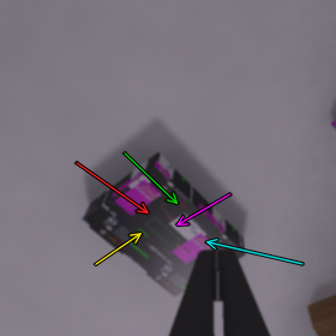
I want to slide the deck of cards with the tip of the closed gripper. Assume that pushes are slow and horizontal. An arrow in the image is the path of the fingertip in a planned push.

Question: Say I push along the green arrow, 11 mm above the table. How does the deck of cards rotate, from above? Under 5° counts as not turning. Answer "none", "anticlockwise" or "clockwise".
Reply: clockwise
